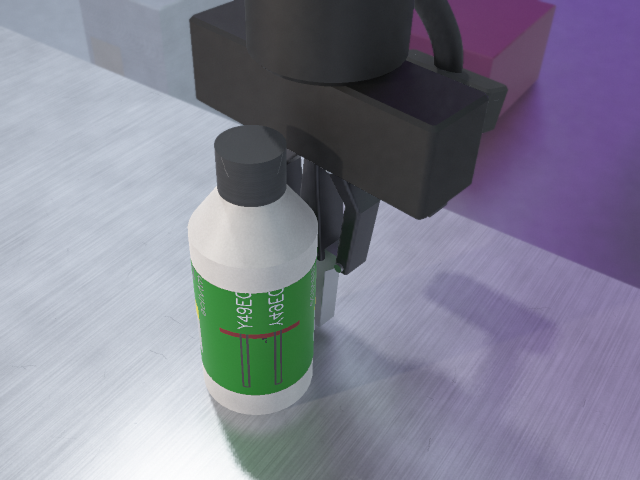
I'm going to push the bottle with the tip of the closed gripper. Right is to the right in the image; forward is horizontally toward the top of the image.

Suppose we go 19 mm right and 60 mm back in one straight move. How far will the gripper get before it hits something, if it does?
About 15 mm
